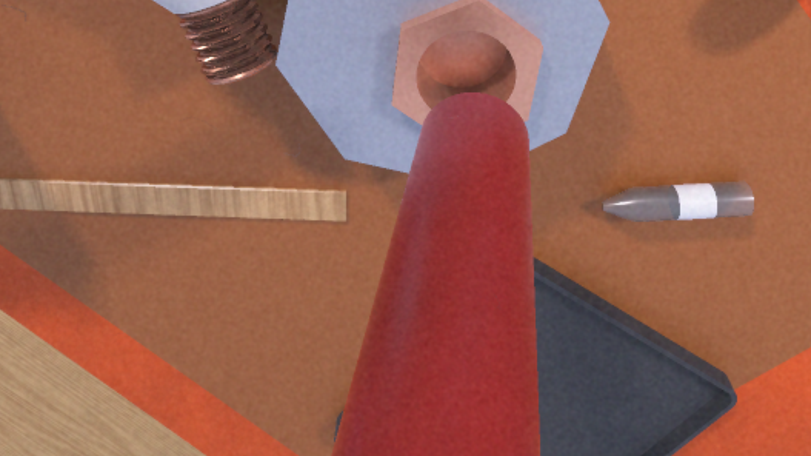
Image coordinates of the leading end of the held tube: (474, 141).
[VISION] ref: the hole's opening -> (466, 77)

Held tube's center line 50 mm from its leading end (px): (459, 269)
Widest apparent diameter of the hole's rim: 100 px
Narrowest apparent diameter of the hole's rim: 90 px
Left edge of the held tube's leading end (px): (421, 145)
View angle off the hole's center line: 26°
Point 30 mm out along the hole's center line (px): (472, 123)
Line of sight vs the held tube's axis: 30°
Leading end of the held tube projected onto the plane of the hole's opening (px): (465, 77)
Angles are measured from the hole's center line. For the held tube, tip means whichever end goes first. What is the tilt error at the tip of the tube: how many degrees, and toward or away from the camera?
2° away from the camera
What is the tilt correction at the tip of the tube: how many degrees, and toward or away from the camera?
2° toward the camera
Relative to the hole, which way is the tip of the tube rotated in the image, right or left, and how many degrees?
Right, 7 degrees
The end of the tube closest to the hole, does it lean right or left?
It leans right.
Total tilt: 8°
